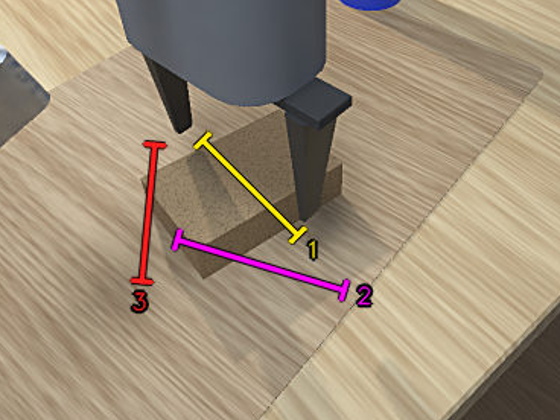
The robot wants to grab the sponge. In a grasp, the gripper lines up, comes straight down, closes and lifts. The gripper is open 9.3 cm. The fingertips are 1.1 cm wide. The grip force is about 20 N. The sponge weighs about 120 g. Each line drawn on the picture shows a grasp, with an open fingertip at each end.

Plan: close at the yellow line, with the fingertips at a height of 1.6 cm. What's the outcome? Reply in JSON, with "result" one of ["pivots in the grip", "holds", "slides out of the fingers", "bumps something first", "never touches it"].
{"result": "holds"}
